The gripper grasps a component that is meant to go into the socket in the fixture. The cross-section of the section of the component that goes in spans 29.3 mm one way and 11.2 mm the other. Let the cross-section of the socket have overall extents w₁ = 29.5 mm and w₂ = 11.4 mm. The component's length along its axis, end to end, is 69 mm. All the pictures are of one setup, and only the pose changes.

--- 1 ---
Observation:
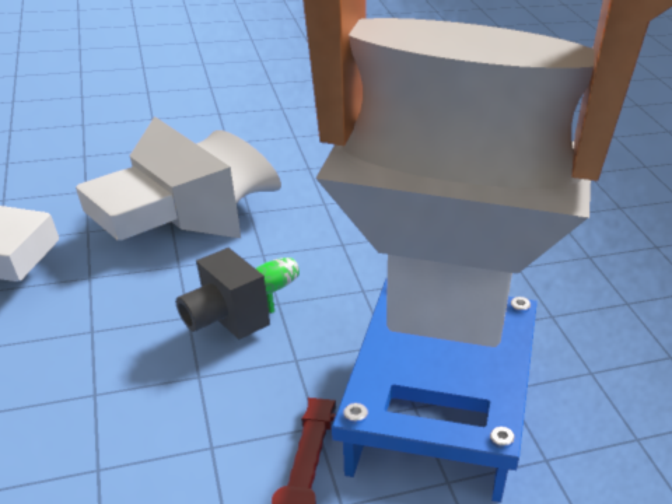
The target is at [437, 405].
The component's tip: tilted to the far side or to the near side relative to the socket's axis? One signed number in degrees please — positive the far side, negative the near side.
0
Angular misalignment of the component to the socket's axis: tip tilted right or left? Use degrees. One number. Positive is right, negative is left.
0
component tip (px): [445, 326]

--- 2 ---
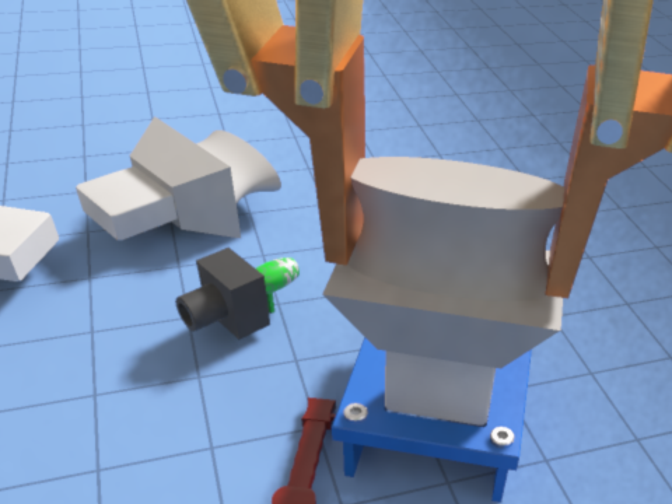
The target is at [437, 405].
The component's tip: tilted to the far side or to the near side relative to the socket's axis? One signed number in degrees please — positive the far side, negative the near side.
0
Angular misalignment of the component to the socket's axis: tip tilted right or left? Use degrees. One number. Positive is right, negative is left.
0
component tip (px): [438, 404]

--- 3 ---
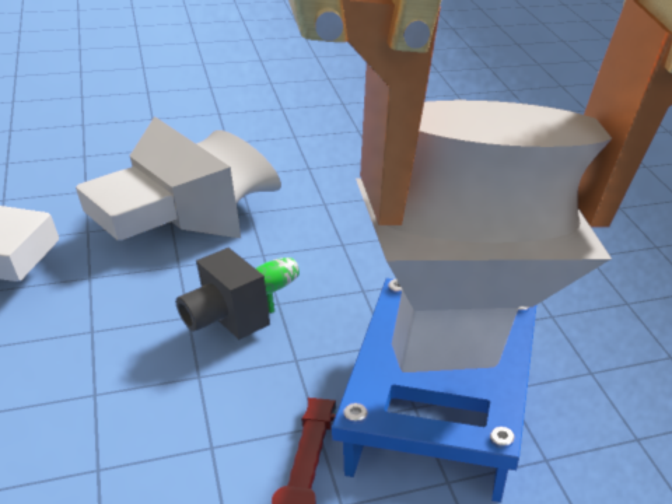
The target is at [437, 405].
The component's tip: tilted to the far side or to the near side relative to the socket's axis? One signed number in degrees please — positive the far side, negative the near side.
1
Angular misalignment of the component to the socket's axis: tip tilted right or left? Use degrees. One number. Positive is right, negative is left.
-7
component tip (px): [444, 356]

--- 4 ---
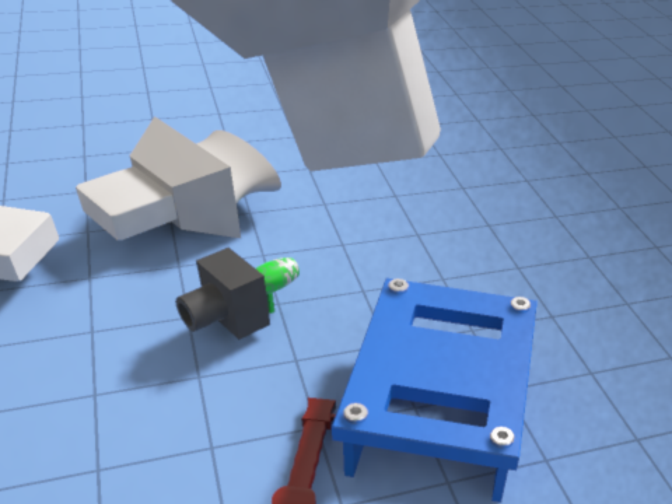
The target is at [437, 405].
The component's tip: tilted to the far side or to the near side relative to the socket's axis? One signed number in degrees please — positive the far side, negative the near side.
-6
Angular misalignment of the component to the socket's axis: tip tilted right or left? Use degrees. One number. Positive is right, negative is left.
19
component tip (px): [373, 154]

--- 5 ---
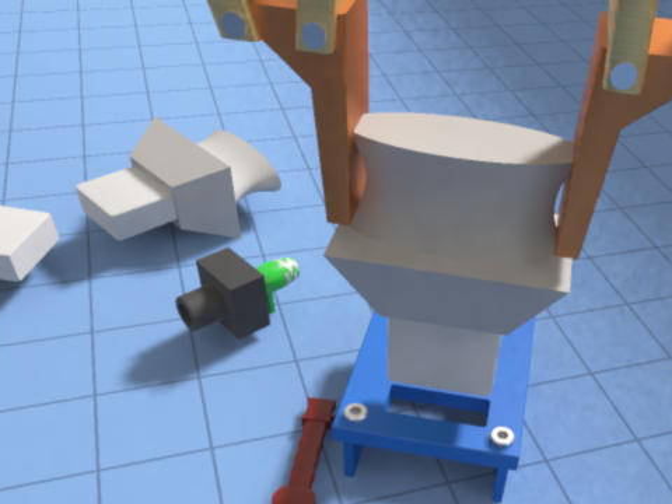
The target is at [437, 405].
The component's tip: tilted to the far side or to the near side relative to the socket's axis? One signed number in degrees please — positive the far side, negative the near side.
0
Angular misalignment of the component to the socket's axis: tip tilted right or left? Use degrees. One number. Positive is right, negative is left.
0
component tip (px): [441, 376]

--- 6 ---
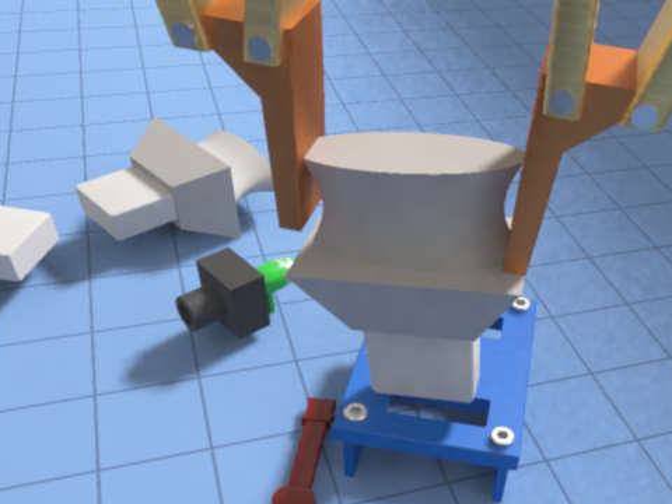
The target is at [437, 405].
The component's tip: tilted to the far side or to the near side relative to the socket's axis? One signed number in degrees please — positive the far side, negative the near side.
0
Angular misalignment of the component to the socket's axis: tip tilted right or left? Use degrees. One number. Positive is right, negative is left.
7
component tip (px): [426, 384]

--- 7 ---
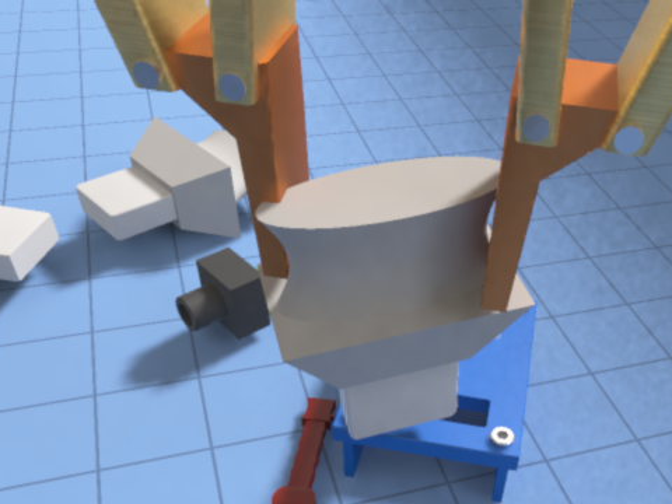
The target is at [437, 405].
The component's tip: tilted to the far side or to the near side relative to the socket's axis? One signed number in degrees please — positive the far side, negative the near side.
5
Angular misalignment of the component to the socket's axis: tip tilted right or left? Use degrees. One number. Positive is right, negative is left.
3
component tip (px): [399, 412]

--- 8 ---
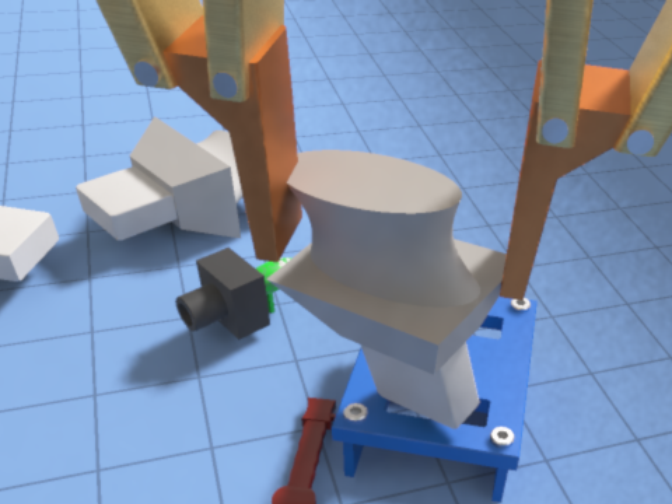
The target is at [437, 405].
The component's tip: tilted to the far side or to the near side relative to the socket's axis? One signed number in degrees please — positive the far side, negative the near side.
2
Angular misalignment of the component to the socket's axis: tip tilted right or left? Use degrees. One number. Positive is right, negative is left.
15
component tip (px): [428, 399]
